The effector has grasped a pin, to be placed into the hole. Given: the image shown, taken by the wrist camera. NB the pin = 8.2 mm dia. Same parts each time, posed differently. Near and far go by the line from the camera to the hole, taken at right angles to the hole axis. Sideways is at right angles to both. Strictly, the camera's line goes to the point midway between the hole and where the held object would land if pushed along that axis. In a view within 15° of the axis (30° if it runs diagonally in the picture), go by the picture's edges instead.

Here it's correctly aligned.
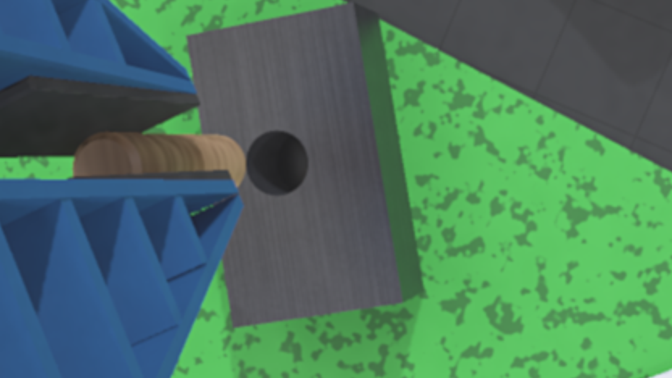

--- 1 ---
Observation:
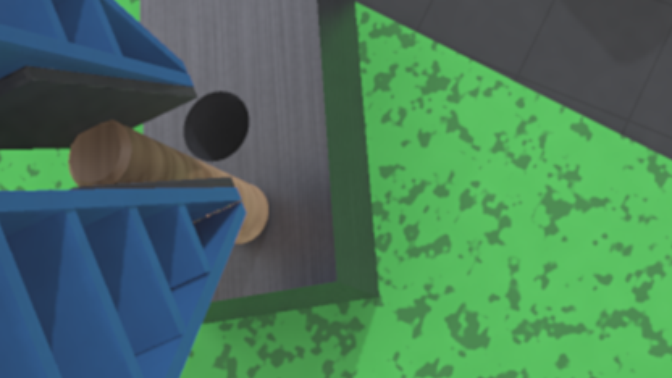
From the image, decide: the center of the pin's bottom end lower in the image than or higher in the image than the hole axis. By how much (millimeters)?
lower, 9.2 mm
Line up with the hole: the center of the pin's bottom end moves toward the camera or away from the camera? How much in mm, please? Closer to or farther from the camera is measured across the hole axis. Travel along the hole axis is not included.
away, 10.4 mm
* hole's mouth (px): (216, 126)
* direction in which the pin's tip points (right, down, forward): [0.33, 0.26, 0.91]

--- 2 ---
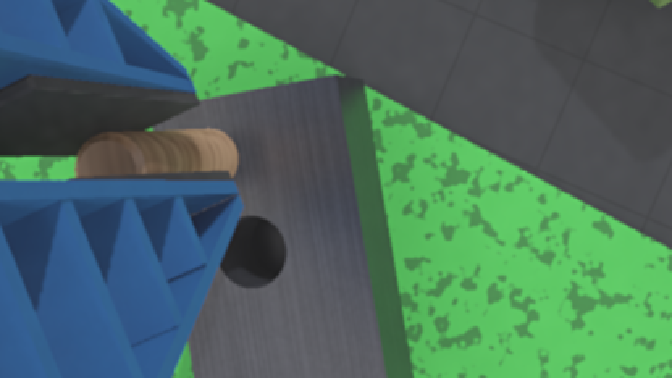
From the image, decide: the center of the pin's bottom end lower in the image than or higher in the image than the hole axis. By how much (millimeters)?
higher, 13.6 mm
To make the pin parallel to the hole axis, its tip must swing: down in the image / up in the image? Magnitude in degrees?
down, 1°
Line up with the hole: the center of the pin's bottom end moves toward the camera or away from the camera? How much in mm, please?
toward, 1.6 mm
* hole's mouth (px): (251, 252)
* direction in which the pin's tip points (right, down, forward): [0.13, -0.03, 0.99]

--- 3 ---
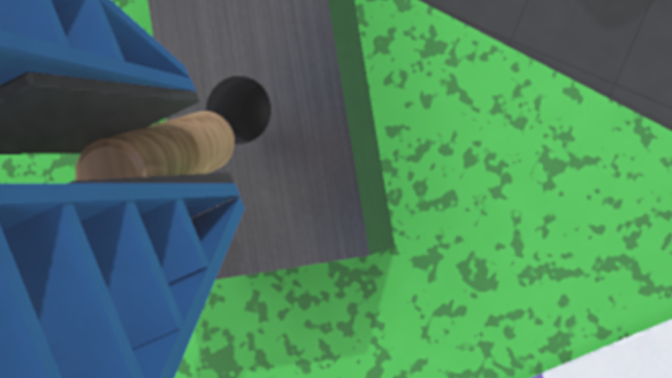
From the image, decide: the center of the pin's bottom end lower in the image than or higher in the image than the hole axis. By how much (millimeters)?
lower, 4.6 mm
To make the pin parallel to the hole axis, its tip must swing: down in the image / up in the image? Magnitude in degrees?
down, 7°
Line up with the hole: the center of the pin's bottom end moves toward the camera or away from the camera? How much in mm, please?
away, 1.4 mm
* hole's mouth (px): (238, 110)
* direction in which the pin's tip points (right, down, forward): [0.11, -0.13, 0.99]

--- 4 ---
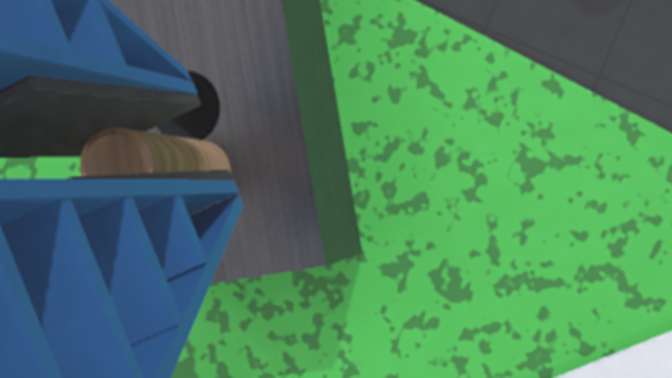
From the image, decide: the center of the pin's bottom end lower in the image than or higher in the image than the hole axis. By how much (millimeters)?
lower, 8.7 mm
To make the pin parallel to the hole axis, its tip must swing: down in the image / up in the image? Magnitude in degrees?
up, 3°
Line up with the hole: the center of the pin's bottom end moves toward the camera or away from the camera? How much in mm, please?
away, 2.4 mm
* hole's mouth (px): (185, 107)
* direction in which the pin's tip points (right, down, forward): [0.07, 0.04, 1.00]

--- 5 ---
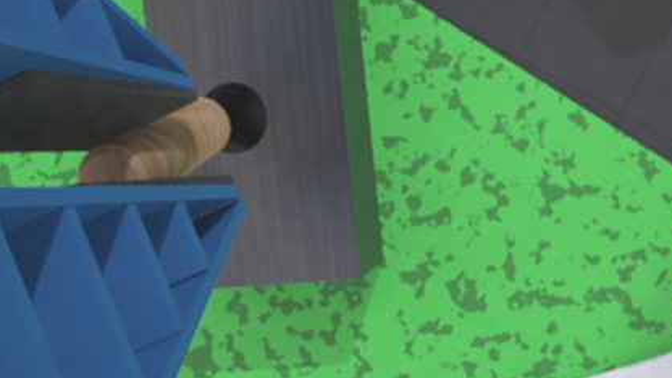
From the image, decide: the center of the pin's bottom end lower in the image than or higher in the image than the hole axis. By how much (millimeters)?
lower, 0.4 mm
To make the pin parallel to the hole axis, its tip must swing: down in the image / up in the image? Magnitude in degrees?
down, 8°
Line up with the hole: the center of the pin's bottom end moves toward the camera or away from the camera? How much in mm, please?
toward, 1.5 mm
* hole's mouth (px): (232, 118)
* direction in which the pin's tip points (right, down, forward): [0.09, -0.21, 0.97]

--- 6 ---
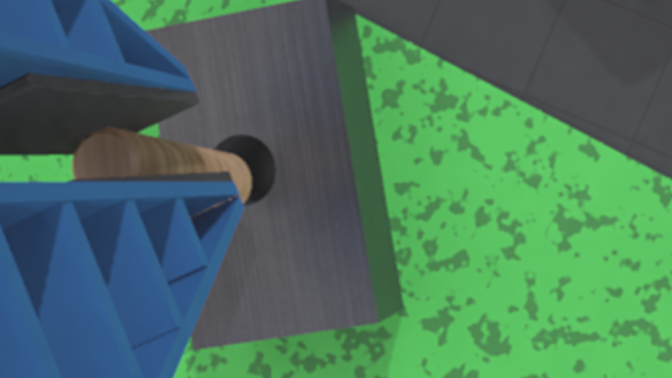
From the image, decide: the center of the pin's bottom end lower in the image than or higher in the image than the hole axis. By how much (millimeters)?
lower, 1.7 mm
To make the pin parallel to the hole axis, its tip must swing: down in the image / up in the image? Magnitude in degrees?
up, 6°
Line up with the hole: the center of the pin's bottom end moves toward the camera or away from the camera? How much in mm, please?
away, 0.7 mm
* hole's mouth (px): (241, 170)
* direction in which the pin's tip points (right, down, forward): [0.21, 0.10, 0.97]
